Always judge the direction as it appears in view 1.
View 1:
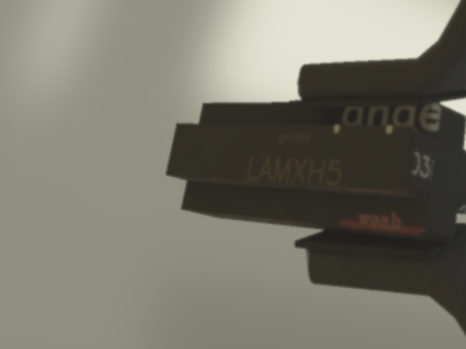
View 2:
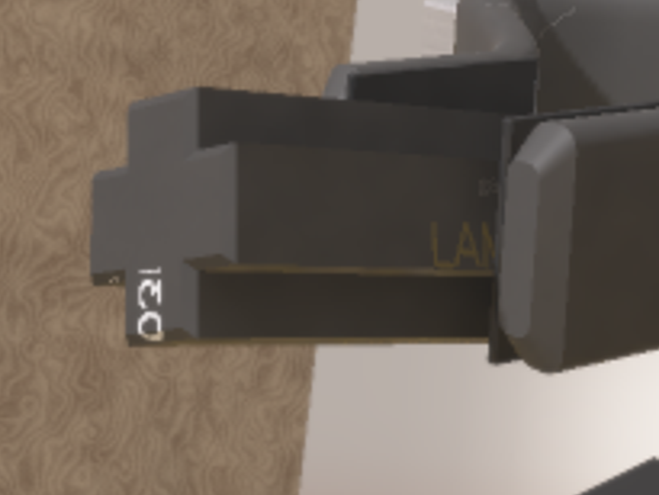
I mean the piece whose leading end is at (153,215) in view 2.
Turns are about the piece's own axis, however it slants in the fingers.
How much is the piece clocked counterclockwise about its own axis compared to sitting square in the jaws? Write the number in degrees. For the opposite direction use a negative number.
-19
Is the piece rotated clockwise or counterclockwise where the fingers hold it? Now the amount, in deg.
19° clockwise
